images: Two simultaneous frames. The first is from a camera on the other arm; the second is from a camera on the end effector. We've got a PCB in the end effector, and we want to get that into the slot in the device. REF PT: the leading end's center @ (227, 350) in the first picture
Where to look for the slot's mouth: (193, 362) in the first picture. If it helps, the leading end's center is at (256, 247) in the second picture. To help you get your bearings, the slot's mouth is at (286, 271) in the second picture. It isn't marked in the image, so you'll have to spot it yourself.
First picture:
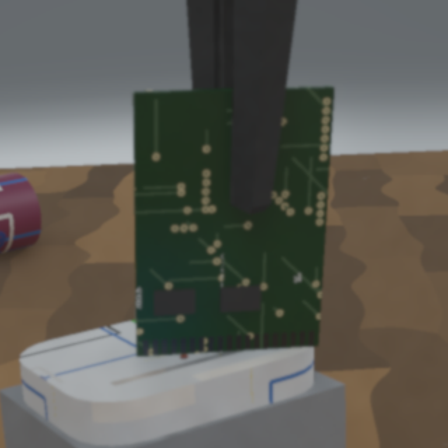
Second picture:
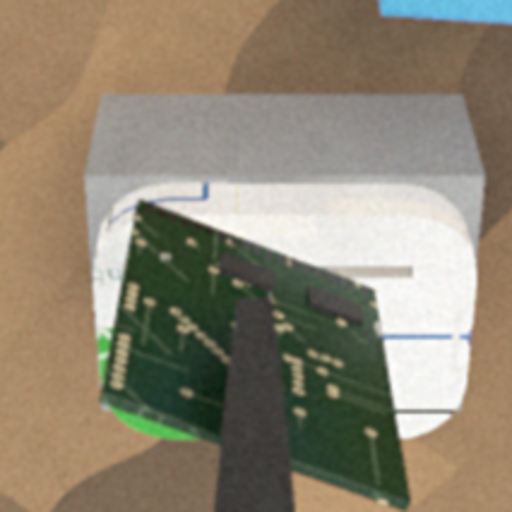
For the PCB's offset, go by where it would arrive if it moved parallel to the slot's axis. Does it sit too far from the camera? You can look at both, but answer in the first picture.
No.

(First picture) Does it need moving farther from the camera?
Yes.

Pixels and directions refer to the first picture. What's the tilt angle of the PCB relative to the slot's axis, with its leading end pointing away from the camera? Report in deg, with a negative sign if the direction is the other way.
6

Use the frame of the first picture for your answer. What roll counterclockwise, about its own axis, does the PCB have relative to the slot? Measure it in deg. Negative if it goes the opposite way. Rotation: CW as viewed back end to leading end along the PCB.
-23

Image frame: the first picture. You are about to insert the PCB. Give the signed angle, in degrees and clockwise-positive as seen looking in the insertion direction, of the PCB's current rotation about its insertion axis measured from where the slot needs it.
+23°

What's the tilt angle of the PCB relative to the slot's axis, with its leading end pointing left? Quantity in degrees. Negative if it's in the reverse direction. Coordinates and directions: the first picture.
4

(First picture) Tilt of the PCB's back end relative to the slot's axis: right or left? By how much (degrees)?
right, 4°

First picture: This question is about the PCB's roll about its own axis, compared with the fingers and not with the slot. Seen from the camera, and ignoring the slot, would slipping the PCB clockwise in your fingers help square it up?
No

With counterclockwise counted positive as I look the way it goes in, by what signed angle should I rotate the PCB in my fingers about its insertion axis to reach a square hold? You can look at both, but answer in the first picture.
23°

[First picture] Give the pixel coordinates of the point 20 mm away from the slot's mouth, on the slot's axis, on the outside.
(188, 274)

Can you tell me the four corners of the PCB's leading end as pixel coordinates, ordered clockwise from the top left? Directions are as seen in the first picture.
(136, 354), (316, 343), (318, 347), (137, 357)

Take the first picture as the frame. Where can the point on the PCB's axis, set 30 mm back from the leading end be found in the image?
(231, 218)

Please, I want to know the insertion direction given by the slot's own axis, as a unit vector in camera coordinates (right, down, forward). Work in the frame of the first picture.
[0.06, 0.94, 0.32]

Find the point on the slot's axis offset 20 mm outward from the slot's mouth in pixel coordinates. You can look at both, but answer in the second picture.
(288, 347)

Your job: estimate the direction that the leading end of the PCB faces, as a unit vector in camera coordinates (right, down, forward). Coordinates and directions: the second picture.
[0.00, -0.42, 0.91]

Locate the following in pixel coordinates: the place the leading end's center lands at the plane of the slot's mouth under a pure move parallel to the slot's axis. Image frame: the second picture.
(256, 235)

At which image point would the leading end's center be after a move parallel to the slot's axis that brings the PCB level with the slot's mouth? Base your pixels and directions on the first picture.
(228, 366)
